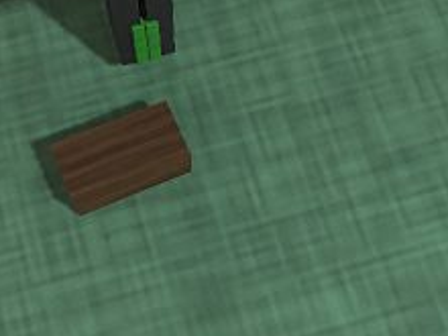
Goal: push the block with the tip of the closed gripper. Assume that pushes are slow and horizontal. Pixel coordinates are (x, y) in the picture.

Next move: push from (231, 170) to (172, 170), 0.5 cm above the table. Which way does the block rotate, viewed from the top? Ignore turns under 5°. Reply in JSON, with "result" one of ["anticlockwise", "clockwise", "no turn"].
{"result": "no turn"}
